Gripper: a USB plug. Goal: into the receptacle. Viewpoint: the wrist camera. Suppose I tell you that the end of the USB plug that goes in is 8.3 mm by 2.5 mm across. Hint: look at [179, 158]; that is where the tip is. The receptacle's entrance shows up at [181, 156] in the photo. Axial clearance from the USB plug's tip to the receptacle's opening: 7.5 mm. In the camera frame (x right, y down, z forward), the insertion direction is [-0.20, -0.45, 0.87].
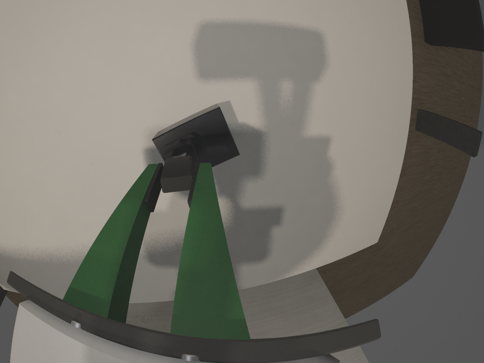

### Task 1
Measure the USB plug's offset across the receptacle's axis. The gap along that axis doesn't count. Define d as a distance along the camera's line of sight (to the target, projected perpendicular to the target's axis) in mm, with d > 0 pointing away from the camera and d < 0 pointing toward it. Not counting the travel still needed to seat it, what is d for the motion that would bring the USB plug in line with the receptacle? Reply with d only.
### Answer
2
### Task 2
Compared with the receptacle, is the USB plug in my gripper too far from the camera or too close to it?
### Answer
It's too close to the camera.
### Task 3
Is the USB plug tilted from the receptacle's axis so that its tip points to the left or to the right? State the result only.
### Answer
Left
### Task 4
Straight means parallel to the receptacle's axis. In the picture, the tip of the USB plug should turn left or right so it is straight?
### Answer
right
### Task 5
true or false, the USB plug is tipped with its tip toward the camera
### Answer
false
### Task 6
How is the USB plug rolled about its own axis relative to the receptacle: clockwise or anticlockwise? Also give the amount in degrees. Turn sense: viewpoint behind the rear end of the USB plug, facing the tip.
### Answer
Clockwise, 21°
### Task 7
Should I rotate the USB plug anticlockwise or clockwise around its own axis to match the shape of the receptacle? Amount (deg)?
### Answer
Anticlockwise, 21°
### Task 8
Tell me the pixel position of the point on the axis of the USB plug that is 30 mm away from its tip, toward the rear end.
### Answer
[177, 181]
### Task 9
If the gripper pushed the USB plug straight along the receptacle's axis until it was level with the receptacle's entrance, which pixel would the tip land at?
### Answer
[180, 153]
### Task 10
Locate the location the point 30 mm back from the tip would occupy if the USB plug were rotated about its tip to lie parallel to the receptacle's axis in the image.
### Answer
[173, 183]
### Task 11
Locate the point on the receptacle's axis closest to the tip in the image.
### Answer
[180, 161]
